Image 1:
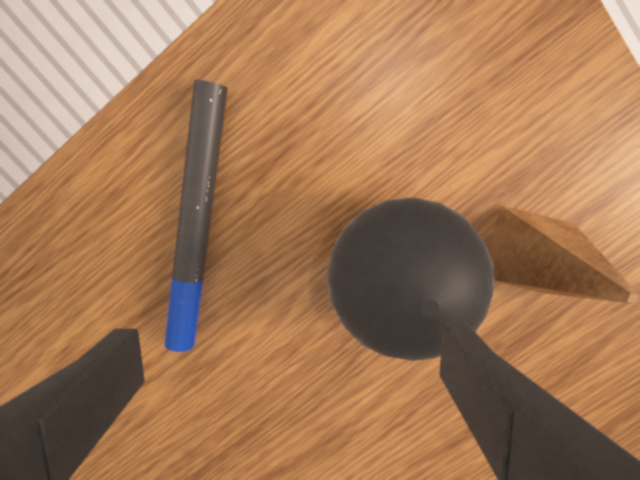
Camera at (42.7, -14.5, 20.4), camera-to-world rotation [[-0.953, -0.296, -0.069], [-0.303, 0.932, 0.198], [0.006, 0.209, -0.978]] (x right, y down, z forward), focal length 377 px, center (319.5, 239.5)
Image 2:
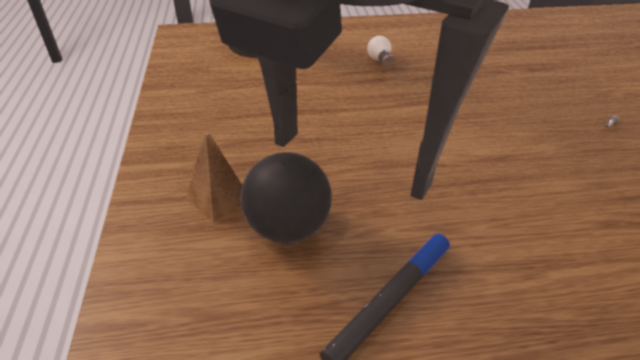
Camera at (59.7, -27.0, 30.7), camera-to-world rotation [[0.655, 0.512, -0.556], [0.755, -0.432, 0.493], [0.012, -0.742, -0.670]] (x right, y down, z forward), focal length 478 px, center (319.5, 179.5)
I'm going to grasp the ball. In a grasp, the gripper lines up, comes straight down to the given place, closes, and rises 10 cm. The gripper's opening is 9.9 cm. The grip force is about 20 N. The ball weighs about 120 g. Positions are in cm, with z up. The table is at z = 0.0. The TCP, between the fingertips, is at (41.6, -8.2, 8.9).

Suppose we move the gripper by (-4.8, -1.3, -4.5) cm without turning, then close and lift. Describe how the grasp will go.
It's held firmly, and lifts cleanly.

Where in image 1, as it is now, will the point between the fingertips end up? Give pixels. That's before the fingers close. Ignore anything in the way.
(408, 307)

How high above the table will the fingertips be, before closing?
4.4 cm

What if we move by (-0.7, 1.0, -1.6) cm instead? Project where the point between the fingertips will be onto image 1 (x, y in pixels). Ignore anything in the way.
(304, 358)
